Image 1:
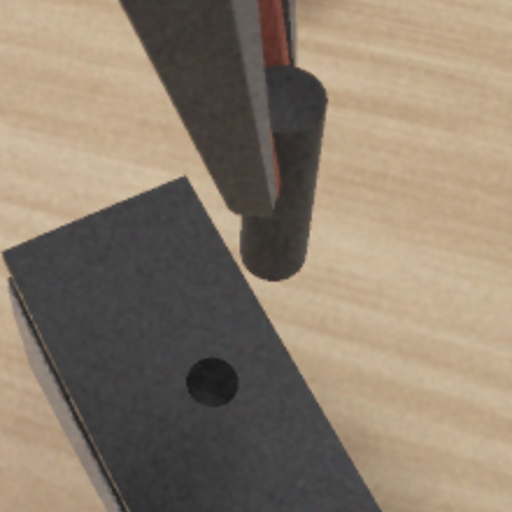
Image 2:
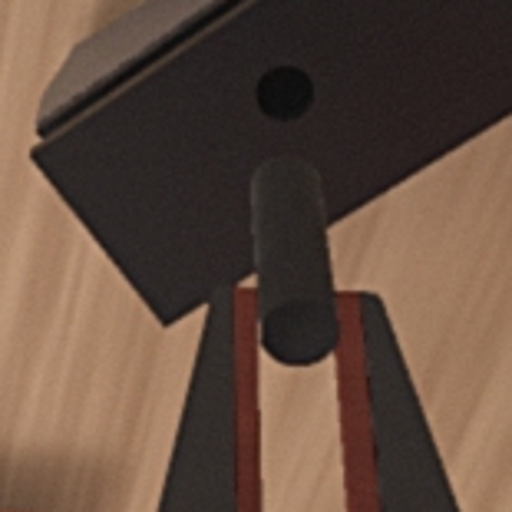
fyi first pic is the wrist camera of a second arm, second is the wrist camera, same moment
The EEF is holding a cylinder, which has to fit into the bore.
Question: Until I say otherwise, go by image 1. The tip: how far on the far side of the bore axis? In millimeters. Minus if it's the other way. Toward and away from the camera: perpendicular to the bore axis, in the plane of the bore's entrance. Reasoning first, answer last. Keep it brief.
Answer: Image 1: tip at [273, 251], bore at [212, 382]
Image 2: tip at [285, 185], bore at [284, 93]
Let g be the gap along the axis, d the offset away from image 1's camera, and s the offset to the right in image 1
s ≈ 3.2 mm
In image 1 it looks 16.1 mm out along the axis: 0.35 g + 0.94 d - 0.03 s = 16.1
In image 2 it looks 9.9 mm out along the axis: 0.33 g - 0.27 d - 0.91 s = 9.9
Solving: g = 40.6 mm, d = 2.1 mm
Final answer: 2.1
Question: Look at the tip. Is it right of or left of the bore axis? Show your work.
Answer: Tip at [273, 251], bore at [212, 382]
Gap along the axis ≈ 40.6 mm
Pushed straight in, it lands at [237, 374]
Its miss has a component of 21.7 px right
Scale that way ≈ 6.71 px/mm
Offset = 21.7 / 6.71 = 3.2 mm
Final answer: Right
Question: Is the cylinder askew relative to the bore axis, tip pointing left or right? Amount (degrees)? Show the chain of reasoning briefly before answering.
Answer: Tip at [273, 251]
20 mm back along its center line: [280, 156]
If it were straight, that would be at [300, 159]
The difference has a component of 20.1 px left
At about 10.25 px/mm, that's 20.1 / 10.25 = 2.0 mm
Its tail end leans asin(2.0 / 20) = 6° that way, so its tip points right
Final answer: Right, 6 deg
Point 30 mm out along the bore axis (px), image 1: [232, 299]
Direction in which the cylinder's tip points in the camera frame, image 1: [-0.06, 0.42, 0.91]
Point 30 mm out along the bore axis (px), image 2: [296, 178]
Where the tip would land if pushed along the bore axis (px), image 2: [271, 68]
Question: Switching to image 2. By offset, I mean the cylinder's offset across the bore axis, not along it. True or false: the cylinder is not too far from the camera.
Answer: True
